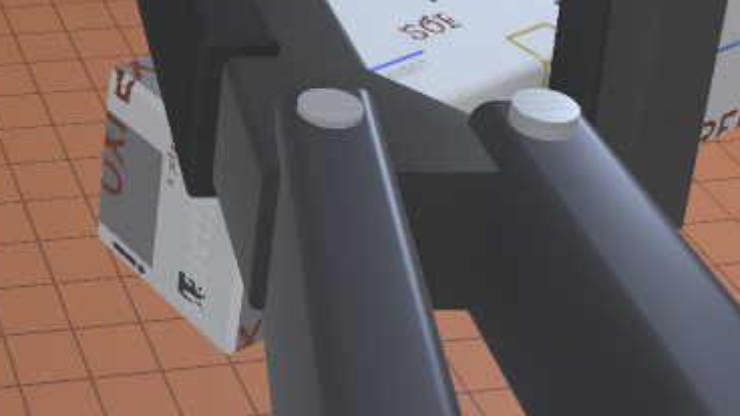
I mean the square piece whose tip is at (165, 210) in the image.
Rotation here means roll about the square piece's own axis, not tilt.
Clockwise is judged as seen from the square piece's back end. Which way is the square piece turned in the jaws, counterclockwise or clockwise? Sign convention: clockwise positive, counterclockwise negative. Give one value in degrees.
-17

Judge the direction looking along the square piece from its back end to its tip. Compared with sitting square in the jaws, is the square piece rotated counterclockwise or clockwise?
Counterclockwise

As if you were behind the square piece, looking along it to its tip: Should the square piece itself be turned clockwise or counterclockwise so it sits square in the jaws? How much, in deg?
Clockwise, 17°

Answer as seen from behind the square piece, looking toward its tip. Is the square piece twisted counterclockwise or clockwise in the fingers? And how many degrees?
Counterclockwise, 17°
